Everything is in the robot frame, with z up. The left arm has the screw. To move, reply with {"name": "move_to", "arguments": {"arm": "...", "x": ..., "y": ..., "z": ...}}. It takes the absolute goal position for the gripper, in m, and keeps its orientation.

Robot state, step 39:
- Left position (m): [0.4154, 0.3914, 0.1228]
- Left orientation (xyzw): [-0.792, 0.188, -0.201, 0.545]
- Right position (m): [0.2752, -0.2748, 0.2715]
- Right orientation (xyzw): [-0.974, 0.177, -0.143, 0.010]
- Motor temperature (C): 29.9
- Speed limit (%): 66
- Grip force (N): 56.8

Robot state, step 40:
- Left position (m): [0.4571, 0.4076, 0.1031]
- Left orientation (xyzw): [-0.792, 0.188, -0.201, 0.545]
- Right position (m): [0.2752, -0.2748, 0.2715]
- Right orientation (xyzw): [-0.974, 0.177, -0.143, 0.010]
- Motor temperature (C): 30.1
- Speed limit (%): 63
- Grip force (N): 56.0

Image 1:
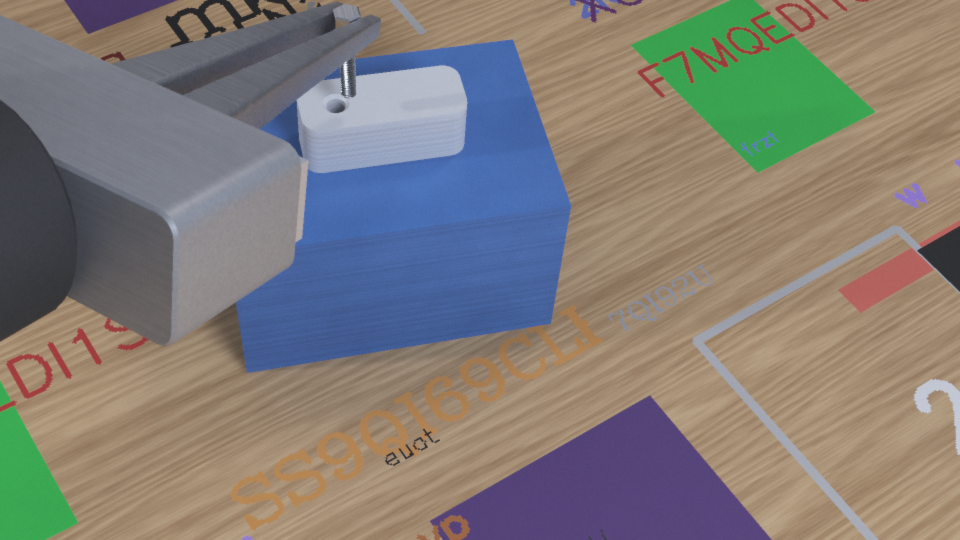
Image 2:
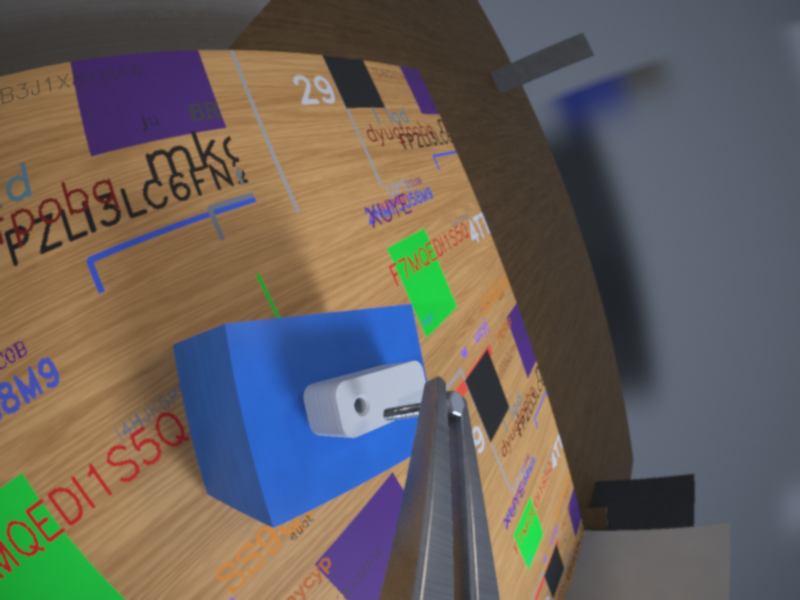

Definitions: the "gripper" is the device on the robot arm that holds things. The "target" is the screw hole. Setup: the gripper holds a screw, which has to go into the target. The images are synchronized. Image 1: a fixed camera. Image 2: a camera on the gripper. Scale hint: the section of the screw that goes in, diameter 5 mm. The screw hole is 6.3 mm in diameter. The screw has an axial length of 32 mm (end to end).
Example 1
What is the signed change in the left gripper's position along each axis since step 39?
[0.0417, 0.0162, -0.0197]
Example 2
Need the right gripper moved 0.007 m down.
{"name": "move_to", "arguments": {"arm": "right", "x": 0.2752, "y": -0.2748, "z": 0.2645}}
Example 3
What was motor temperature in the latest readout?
30.1 C
